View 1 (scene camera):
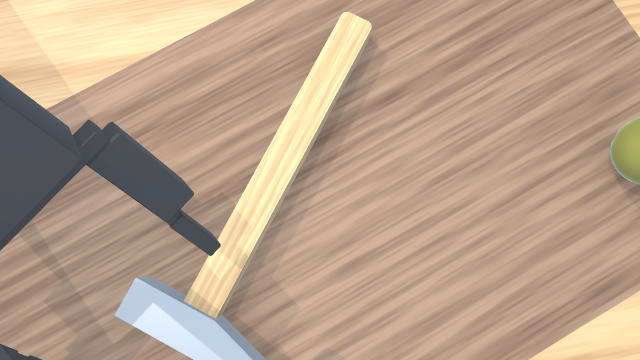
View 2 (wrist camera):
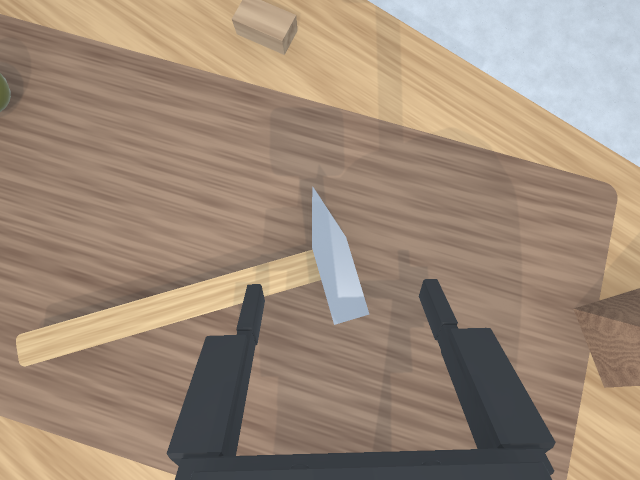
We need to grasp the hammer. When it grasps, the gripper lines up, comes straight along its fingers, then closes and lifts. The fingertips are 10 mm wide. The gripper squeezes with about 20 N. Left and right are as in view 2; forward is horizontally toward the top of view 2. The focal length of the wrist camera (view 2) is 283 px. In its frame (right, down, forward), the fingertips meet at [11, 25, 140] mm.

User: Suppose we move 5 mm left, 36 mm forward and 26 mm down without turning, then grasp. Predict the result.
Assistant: It's held firmly, and lifts cleanly.

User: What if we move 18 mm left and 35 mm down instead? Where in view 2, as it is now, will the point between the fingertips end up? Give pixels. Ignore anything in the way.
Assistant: [308, 286]

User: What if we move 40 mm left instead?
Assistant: [262, 290]

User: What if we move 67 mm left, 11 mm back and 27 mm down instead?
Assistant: [224, 306]
